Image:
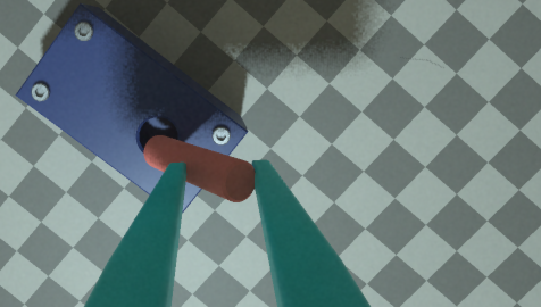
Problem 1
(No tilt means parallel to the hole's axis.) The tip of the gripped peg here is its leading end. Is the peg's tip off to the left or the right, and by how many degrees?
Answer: The left, 32°
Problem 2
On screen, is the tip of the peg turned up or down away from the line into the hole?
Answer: down
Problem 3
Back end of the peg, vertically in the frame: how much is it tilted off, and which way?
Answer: 2°, up
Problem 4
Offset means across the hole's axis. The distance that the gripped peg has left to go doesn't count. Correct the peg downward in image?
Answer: No
